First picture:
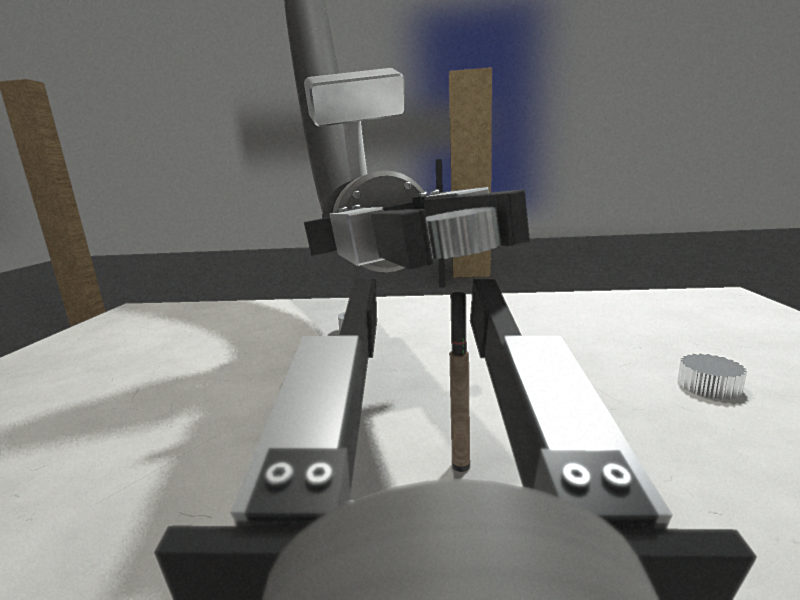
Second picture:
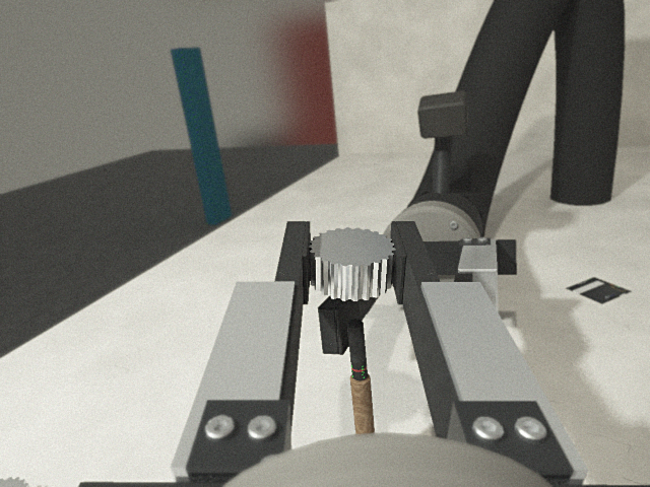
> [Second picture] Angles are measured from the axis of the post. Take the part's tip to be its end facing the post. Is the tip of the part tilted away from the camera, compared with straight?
Yes
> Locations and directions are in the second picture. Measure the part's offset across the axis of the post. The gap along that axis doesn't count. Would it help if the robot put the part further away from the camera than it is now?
No
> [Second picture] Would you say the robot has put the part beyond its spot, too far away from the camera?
Yes
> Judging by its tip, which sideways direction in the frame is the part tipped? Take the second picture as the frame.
Left
